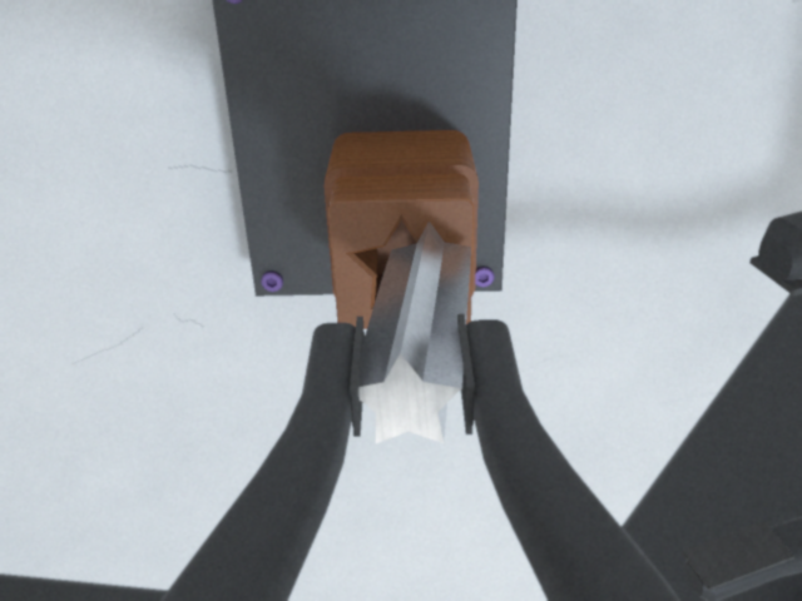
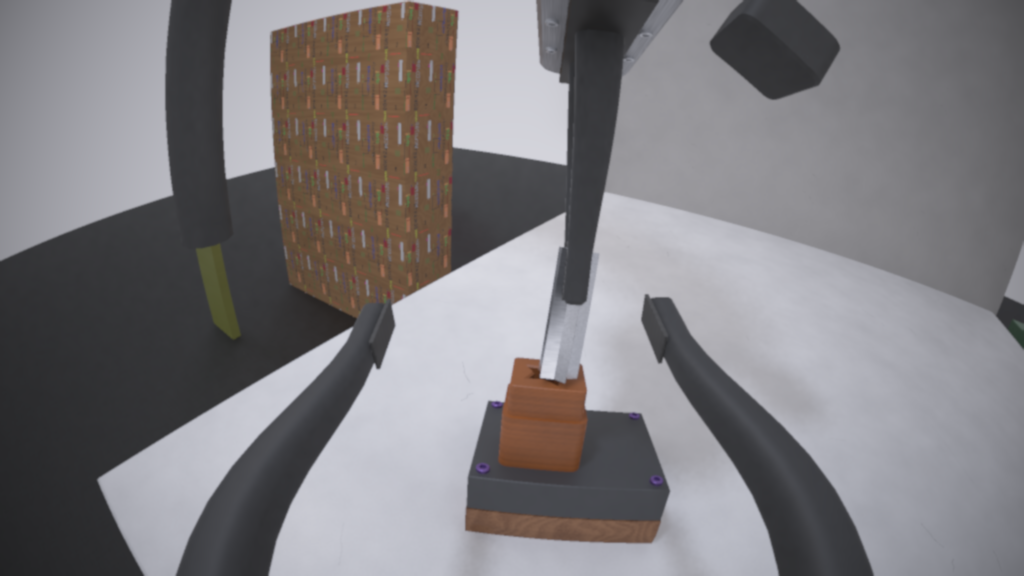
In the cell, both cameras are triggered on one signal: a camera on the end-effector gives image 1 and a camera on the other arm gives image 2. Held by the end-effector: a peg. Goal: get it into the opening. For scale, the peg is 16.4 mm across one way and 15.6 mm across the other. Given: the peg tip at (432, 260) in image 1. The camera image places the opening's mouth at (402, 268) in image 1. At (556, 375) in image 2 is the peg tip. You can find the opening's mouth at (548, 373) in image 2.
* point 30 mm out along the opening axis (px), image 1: (403, 349)
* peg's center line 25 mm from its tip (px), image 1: (421, 317)
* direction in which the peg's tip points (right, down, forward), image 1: [0.11, -0.45, 0.88]
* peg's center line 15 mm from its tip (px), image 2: (562, 340)
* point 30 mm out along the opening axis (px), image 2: (556, 304)
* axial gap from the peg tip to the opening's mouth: 1.9 mm
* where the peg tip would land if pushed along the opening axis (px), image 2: (555, 380)
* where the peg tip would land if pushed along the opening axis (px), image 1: (431, 255)
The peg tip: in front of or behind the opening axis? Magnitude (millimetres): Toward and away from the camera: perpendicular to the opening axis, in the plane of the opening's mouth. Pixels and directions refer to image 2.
5.9 mm in front
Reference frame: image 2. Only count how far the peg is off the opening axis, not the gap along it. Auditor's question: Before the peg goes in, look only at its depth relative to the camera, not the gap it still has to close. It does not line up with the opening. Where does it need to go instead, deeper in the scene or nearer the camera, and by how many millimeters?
Deeper in the scene, 5.9 mm
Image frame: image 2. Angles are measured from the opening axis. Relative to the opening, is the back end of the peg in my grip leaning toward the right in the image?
Yes
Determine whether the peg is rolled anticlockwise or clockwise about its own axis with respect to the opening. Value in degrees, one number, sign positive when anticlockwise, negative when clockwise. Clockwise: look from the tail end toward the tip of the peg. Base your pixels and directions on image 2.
4
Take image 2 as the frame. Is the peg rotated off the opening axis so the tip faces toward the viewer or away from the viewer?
toward
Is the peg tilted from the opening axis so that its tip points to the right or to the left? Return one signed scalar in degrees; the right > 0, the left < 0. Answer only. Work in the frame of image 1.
6
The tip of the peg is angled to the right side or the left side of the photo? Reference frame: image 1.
It is angled to the right side.
